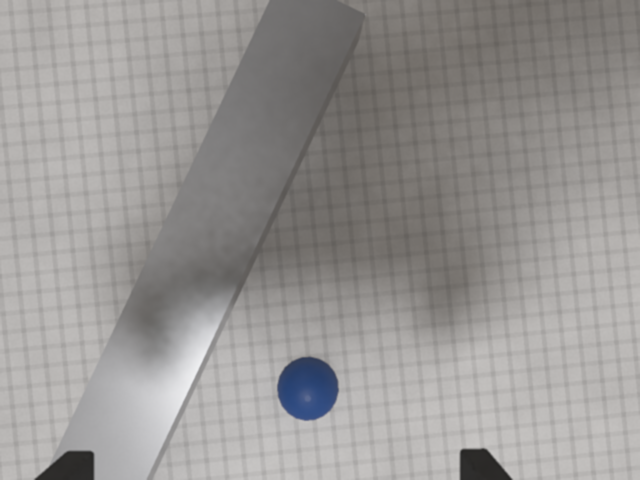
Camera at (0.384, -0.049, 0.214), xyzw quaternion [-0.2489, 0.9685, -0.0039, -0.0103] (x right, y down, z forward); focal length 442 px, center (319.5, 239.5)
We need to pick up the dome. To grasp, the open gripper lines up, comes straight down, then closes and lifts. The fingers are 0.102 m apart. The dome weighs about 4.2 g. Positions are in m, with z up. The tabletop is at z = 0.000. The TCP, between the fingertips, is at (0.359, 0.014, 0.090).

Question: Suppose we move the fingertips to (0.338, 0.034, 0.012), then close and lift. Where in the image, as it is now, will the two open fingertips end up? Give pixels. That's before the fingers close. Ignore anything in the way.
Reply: (199, 447) and (422, 446)

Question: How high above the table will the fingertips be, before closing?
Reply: 0.012 m

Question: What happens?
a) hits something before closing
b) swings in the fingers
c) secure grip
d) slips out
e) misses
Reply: e
